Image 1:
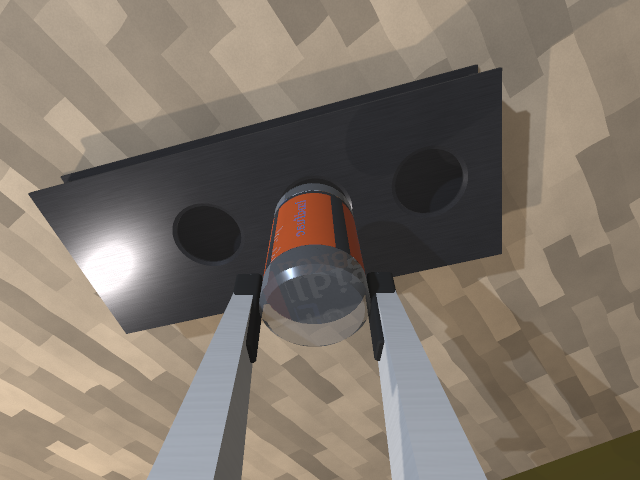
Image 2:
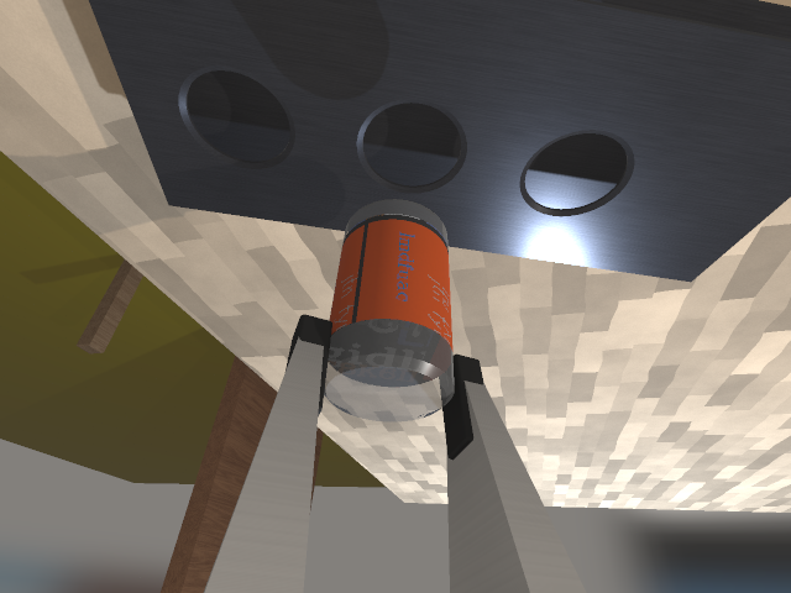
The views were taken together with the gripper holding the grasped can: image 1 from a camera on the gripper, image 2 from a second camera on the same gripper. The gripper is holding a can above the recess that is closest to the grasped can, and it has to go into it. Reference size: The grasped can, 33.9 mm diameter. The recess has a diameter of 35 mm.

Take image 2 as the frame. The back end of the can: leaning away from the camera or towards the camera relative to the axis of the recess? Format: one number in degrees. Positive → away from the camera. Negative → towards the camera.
-4
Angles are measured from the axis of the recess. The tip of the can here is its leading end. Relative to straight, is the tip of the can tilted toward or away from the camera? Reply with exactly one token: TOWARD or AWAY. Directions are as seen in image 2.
AWAY
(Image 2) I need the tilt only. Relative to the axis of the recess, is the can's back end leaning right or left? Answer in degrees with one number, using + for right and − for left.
1
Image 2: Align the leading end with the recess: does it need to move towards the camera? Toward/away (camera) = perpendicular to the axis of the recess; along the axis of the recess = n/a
yes
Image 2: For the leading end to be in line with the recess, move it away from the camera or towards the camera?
towards
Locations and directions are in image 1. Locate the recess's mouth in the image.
x=315, y=210
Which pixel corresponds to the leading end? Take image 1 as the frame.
x=313, y=217
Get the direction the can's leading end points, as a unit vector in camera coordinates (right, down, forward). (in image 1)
[-0.02, -0.55, 0.84]
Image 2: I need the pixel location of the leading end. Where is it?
x=396, y=236
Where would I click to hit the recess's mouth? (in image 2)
x=411, y=151
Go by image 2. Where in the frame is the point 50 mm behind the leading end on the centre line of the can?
x=387, y=368
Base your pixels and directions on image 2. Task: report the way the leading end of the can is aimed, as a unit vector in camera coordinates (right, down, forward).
[0.04, -0.77, 0.63]
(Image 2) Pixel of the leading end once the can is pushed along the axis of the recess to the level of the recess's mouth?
x=402, y=174
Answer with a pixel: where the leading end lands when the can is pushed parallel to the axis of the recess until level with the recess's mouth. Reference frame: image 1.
x=313, y=191
